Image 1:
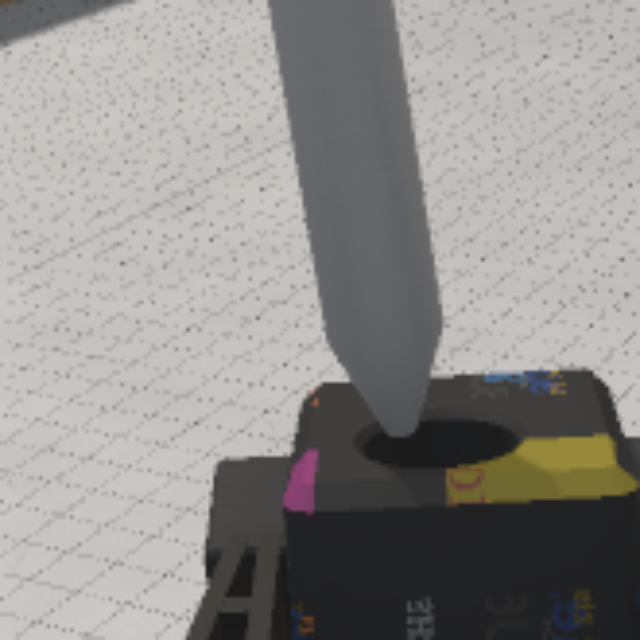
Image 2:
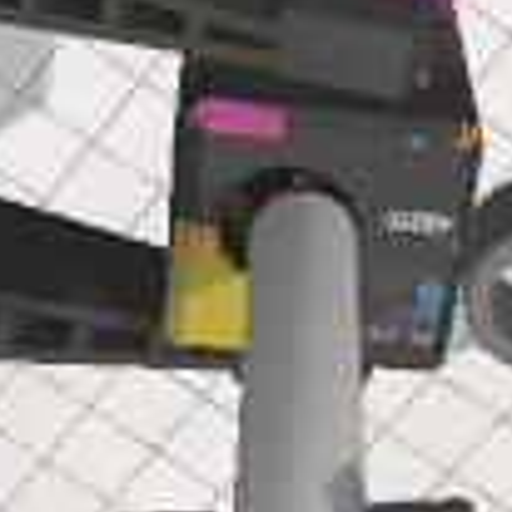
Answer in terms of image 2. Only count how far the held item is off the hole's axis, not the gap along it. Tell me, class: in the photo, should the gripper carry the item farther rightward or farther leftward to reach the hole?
It should carry it farther leftward.
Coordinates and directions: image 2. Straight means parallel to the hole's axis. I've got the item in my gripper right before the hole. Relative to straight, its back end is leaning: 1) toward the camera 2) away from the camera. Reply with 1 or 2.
1
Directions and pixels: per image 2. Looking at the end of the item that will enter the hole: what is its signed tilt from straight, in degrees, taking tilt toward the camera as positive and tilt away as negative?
-6°
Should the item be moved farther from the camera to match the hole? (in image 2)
Yes
